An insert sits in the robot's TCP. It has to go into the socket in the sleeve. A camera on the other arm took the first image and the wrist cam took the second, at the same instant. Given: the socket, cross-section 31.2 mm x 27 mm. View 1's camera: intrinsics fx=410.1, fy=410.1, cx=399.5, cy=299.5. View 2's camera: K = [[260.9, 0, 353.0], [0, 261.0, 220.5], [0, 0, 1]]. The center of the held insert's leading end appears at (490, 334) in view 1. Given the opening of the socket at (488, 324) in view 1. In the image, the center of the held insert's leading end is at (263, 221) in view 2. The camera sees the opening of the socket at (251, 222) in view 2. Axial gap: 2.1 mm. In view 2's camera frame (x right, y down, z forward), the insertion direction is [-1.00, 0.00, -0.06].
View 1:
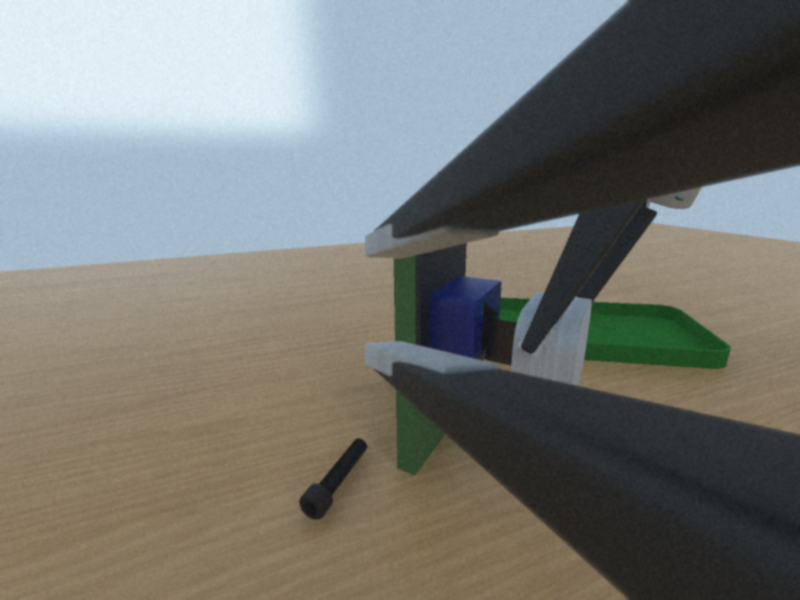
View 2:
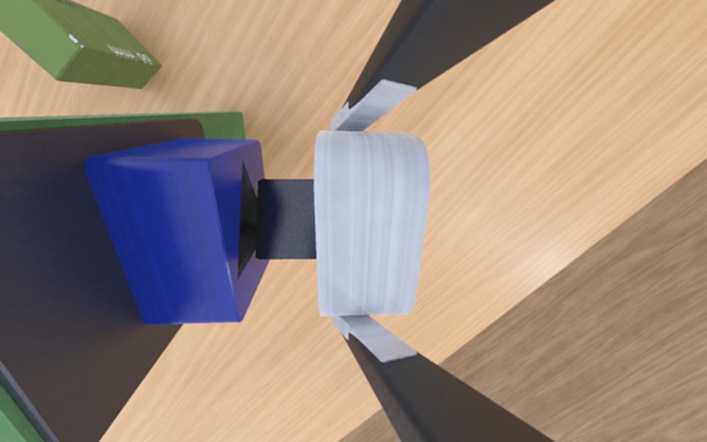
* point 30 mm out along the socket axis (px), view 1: (542, 334)
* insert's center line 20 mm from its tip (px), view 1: (525, 341)
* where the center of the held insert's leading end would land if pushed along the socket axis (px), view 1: (486, 333)

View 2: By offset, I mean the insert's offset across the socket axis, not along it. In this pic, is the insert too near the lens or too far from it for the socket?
Too far

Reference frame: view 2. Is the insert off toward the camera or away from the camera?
away from the camera
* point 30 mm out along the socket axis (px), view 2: (345, 221)
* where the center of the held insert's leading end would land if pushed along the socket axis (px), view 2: (256, 221)

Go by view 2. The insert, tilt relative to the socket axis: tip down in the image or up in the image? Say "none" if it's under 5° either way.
none

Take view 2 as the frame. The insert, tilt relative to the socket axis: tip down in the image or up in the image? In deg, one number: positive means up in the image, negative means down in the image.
0
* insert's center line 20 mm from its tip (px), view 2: (321, 221)
